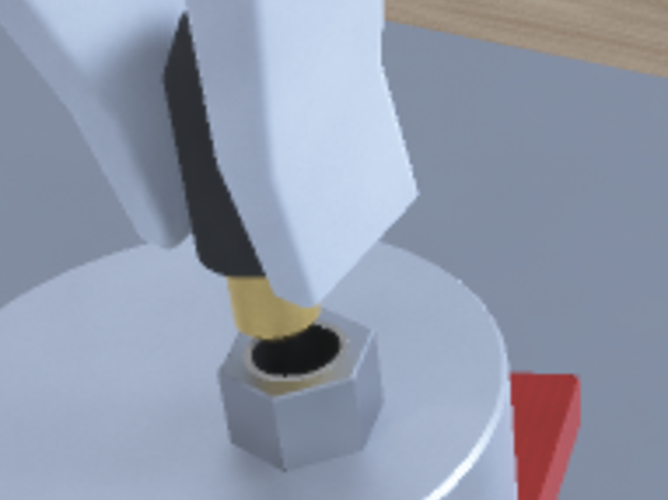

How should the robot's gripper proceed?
Move the held connector 2 mm to the right and 4 mm toward the viewer. Then guide it straight in.
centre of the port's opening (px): (295, 350)
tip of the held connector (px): (279, 324)
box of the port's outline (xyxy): [251, 324, 340, 377]
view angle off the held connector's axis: 57°
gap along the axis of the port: 2 mm
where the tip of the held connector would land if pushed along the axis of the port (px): (281, 336)
